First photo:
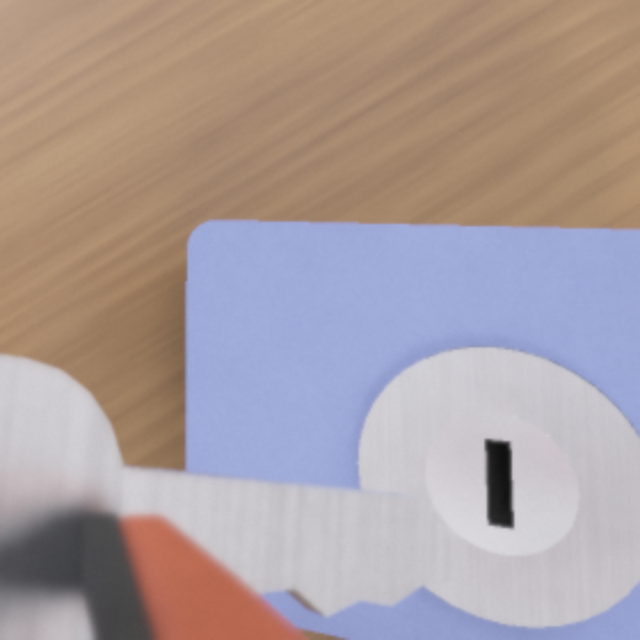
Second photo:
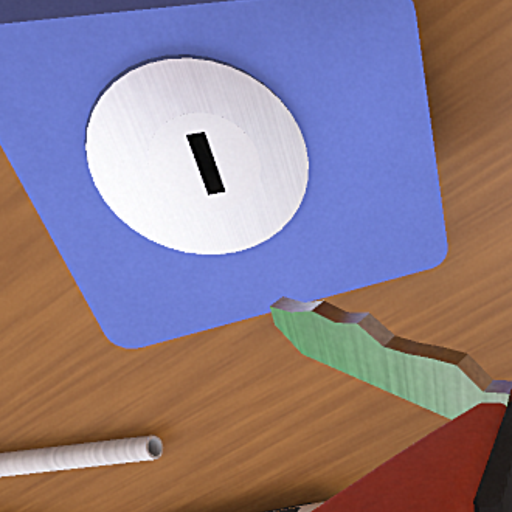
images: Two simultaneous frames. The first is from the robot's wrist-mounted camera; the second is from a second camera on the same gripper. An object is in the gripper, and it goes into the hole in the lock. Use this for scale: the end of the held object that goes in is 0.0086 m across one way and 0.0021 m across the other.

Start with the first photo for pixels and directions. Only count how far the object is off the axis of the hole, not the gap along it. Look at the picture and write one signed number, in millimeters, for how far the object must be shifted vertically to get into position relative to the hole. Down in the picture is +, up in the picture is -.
+0.9 mm
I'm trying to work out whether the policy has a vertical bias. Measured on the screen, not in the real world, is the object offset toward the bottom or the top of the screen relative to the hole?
Top
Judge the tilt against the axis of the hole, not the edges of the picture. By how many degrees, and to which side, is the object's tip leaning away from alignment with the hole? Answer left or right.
33 degrees, right
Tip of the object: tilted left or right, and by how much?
Right by 33°
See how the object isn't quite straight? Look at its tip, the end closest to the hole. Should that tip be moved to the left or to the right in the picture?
Left
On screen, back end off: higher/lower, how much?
Higher, 8°
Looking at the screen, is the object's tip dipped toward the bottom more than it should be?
Yes
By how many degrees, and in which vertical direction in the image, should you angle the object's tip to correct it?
8° up
